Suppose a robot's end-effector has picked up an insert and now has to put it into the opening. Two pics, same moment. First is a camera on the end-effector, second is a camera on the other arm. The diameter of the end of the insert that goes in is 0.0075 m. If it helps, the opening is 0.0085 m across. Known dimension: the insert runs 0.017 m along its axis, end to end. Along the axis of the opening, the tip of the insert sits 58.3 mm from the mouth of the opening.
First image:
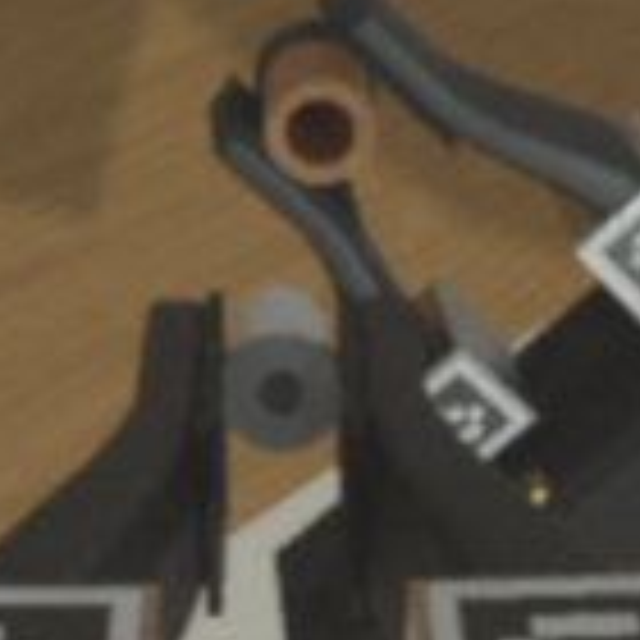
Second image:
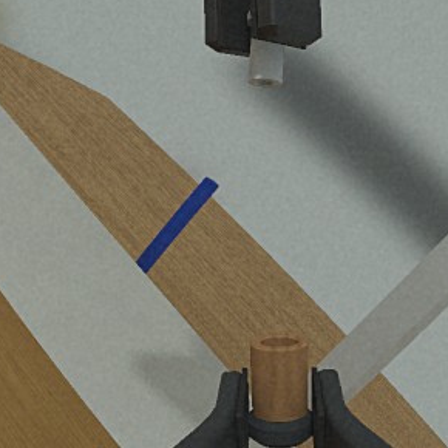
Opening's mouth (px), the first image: x=319, y=133
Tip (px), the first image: x=280, y=326
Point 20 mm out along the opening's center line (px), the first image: x=325, y=194
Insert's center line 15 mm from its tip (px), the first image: x=281, y=386
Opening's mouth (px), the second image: x=279, y=340
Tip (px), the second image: x=264, y=82
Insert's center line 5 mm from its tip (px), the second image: x=266, y=62
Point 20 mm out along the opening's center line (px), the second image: x=277, y=252
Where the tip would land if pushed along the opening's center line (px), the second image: x=271, y=334
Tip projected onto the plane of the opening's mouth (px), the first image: x=276, y=111

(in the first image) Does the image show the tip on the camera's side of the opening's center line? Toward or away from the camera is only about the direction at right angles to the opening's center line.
Yes

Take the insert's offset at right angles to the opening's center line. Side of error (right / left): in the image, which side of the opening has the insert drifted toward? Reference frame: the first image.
Left

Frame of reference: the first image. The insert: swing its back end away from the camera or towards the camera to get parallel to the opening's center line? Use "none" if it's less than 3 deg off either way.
Away

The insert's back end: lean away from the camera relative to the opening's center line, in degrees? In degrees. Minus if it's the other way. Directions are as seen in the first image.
-8

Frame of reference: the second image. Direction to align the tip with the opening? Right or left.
Right

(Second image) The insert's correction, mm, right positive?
1.8 mm

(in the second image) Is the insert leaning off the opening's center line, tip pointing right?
No
